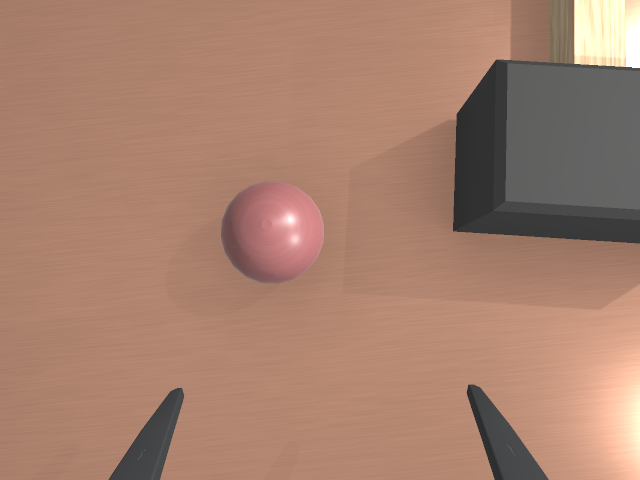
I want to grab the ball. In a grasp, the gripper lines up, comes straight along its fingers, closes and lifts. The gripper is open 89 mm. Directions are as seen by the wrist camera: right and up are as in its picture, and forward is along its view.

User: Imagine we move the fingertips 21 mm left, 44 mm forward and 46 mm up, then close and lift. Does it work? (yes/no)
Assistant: yes

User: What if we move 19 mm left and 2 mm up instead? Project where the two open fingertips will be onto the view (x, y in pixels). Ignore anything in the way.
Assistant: (122, 386) and (406, 382)

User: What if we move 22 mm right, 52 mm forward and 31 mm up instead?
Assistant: (271, 278) and (480, 275)

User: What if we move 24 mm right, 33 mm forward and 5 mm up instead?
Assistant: (270, 349) and (501, 346)
